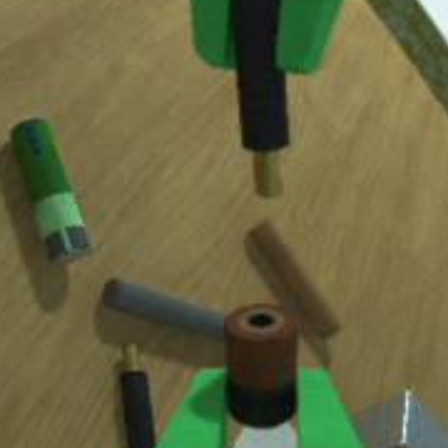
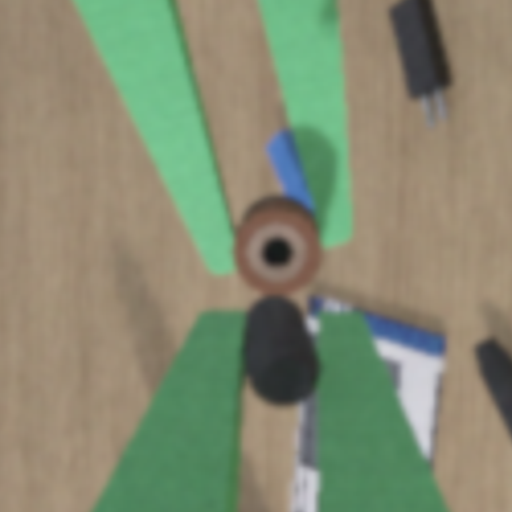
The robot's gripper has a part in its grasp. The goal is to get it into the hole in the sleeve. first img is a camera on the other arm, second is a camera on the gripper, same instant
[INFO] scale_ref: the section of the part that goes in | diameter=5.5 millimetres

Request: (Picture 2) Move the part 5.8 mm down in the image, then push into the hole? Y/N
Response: No. That move goes the wrong way. Swing the part's rear end 3° left, pivoting on its leading end. Shift the part 5.8 mm up in the image. Then push it straight in.

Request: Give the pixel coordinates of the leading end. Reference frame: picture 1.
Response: [269, 195]

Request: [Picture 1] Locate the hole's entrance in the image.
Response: [261, 320]

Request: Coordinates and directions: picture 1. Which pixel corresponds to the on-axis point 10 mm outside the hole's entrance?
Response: [260, 278]

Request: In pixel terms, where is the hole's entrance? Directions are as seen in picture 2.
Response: [277, 252]

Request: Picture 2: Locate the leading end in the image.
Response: [272, 313]

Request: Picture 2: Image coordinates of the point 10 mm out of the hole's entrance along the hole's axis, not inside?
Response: [276, 261]

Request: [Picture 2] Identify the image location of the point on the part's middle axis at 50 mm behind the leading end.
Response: [285, 378]

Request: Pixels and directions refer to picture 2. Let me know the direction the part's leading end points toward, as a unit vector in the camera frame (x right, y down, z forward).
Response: [-0.05, -0.12, 0.99]

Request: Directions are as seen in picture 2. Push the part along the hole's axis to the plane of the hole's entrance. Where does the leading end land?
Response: [275, 285]

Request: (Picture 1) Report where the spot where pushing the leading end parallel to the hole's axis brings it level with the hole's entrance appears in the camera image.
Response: [270, 307]
